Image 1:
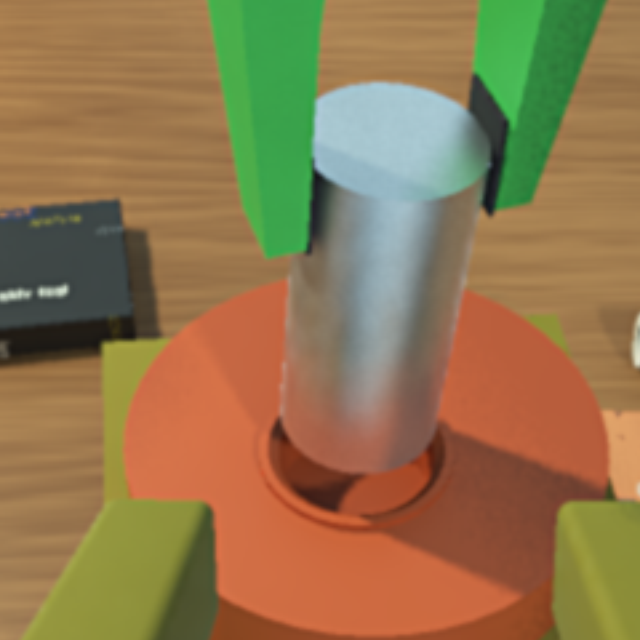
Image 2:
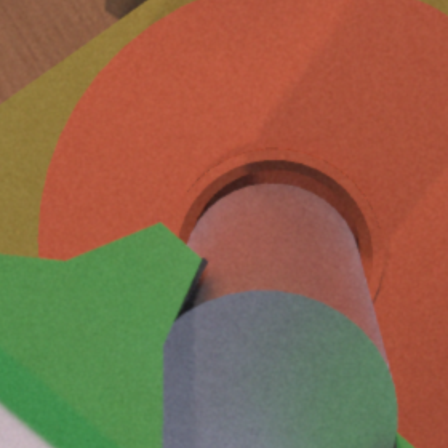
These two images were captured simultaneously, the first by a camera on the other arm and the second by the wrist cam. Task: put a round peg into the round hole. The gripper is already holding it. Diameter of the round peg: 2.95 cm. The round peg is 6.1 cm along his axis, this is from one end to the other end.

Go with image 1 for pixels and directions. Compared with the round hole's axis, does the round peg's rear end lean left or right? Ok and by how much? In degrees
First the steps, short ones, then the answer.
Tip at (358, 413)
50 mm back along its center line: (386, 200)
If it were straight, that would be at (368, 199)
The difference has a component of 18.6 px right
At about 6.31 px/mm, that's 18.6 / 6.31 = 2.9 mm
Its rear end leans asin(2.9 / 50) = 3° that way, so its tip points left
Final answer: Right, 3°
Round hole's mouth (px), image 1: (356, 447)
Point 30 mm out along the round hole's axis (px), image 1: (361, 335)
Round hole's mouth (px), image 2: (275, 257)
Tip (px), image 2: (272, 270)
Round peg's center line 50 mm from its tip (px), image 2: (266, 380)
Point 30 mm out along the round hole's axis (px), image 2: (267, 298)
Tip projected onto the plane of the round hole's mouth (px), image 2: (274, 258)
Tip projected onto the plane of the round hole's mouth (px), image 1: (357, 448)
